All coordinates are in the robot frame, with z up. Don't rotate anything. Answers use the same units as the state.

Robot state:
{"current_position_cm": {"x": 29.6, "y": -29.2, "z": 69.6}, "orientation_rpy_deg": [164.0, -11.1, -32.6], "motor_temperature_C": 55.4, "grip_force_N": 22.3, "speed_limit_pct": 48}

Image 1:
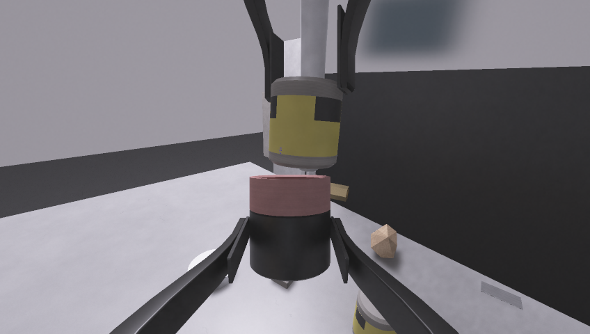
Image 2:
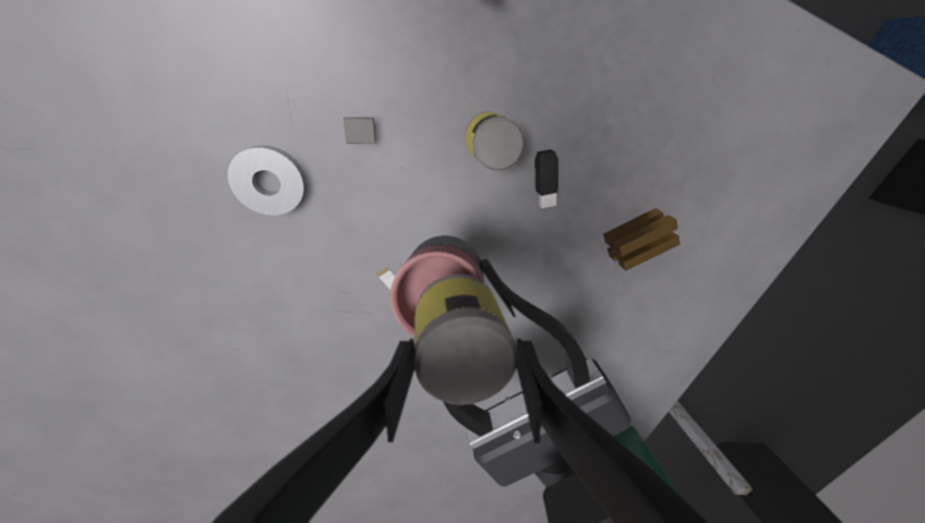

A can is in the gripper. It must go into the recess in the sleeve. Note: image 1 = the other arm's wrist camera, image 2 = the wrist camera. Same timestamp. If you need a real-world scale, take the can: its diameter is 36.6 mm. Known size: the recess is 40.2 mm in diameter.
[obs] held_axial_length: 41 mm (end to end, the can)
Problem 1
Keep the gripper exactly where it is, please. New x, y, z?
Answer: {"x": 29.6, "y": -29.2, "z": 69.6}
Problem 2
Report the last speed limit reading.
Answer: 48%
